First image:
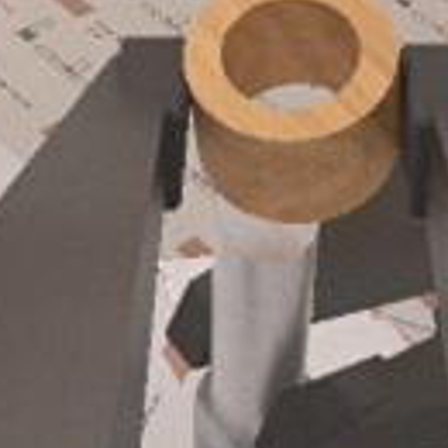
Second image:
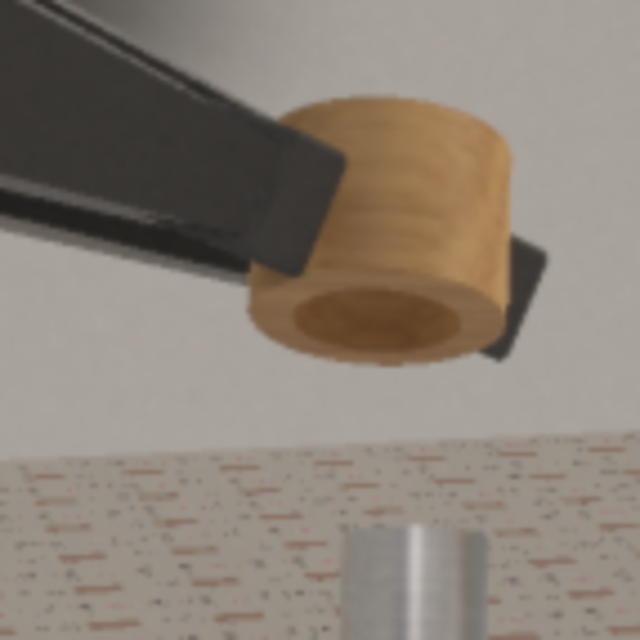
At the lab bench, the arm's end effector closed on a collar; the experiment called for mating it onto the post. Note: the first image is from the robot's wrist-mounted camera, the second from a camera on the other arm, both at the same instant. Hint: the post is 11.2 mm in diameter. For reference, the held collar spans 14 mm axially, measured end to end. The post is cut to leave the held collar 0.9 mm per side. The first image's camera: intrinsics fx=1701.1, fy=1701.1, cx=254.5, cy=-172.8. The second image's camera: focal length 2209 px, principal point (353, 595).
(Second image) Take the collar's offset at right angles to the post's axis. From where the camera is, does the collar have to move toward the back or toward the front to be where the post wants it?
back
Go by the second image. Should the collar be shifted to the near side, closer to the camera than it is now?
No
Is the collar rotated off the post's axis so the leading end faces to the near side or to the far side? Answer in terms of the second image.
near side
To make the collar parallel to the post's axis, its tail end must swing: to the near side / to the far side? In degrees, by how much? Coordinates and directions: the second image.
5° to the near side
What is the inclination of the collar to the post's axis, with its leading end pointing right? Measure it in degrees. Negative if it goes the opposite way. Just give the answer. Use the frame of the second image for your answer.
-1
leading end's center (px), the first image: (297, 138)
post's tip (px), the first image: (266, 216)
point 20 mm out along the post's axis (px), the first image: (272, 97)
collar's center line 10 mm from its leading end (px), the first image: (292, 76)
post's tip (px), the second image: (415, 538)
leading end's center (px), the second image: (376, 321)
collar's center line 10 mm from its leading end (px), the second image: (382, 200)
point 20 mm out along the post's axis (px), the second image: (420, 282)
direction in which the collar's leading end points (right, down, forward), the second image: [-0.05, 0.97, -0.25]
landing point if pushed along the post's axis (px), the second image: (371, 536)
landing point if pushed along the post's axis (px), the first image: (290, 235)
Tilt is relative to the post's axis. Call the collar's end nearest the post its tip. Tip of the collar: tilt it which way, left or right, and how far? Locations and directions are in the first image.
5° to the left
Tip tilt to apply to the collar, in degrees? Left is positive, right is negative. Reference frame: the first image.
+5°
